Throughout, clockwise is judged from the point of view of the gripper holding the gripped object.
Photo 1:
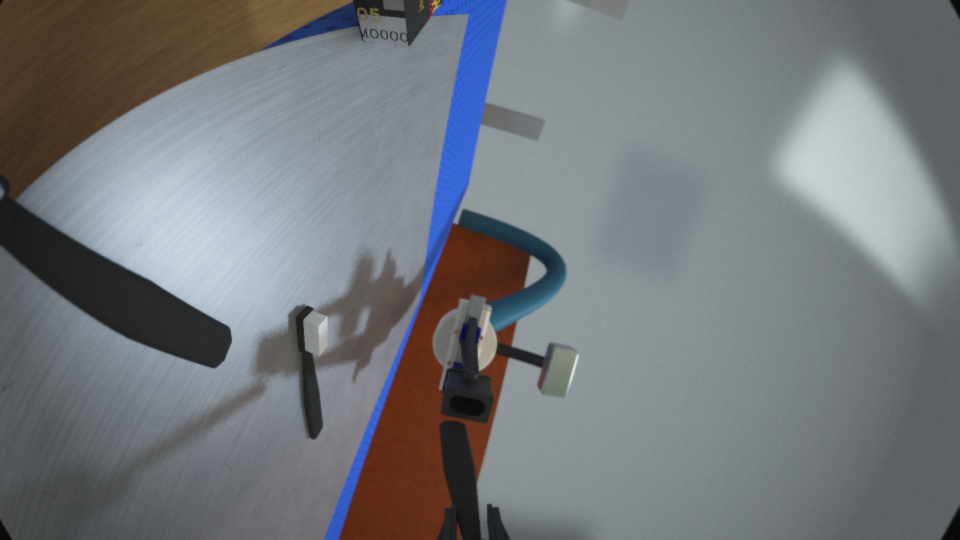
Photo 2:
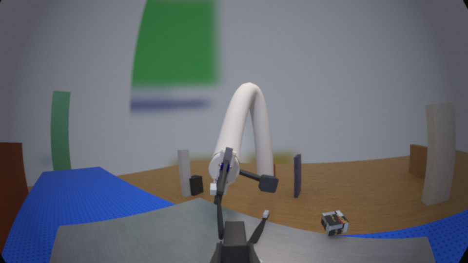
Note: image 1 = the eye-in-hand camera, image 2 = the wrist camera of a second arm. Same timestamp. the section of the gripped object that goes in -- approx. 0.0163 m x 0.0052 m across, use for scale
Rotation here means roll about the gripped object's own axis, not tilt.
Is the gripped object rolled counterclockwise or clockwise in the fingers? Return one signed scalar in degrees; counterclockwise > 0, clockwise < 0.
-9
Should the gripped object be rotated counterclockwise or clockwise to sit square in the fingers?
counterclockwise
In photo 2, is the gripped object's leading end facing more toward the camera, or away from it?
toward
